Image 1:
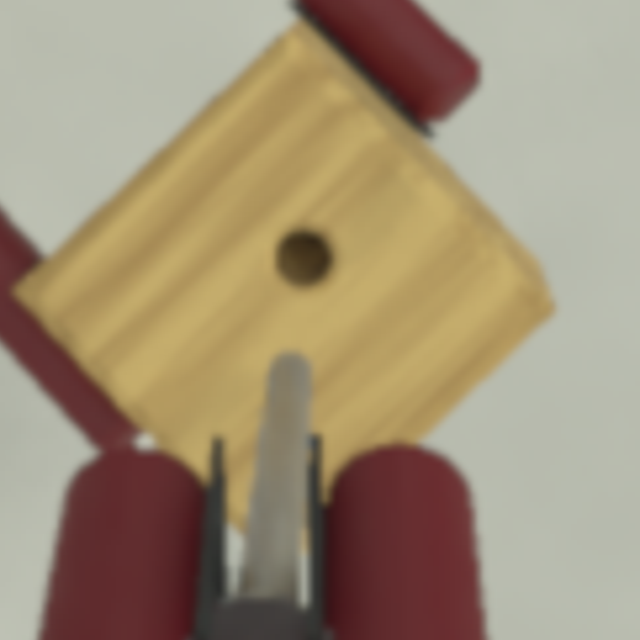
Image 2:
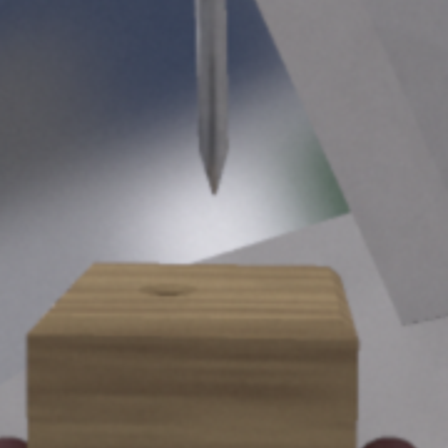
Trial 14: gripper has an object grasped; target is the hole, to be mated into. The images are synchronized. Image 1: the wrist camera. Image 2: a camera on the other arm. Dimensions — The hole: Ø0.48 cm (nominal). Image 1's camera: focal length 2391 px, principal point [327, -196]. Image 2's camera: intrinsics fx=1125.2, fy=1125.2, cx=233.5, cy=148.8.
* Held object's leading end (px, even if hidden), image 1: [291, 360]
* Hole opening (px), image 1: [303, 259]
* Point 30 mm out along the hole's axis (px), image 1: [282, 326]
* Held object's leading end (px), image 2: [214, 194]
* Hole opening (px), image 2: [168, 289]
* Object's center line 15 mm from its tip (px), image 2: [211, 55]
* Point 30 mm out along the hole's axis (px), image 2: [169, 2]
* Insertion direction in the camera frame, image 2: [-0.01, 1.00, 0.08]
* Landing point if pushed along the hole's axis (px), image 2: [213, 282]
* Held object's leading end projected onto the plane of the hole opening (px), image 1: [297, 337]
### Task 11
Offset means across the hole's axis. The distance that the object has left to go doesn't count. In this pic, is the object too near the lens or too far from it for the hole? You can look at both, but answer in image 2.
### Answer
Too far
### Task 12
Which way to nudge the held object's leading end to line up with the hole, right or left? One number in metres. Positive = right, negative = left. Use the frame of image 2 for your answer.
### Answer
-0.005
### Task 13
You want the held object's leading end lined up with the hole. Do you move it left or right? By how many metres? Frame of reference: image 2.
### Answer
Left, 0.005 m
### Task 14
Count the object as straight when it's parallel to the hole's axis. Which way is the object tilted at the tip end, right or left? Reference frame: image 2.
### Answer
Right
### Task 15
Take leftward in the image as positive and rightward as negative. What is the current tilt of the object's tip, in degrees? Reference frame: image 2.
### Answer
-2°
